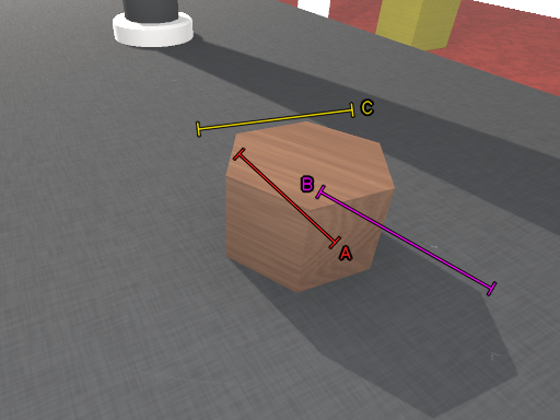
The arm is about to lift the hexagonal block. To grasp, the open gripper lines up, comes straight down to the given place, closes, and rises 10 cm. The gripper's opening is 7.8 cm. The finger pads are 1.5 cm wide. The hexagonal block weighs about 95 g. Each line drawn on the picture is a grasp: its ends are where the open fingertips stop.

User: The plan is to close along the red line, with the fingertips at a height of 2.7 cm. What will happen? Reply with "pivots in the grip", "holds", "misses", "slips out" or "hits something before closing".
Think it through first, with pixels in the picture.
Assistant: Open fingertips: [239, 154] and [334, 242]
Way in: clear.
The fingers overlap it by 1.6 cm from their tips.
Width at the pads: 6.6 cm
Once gripped, the pads press on it head-on.
Weight: about 95 g
Center of mass: [302, 200], 1.0 cm horizontally from the middle of where it's gripped
The pads can hold that.
Answer: holds
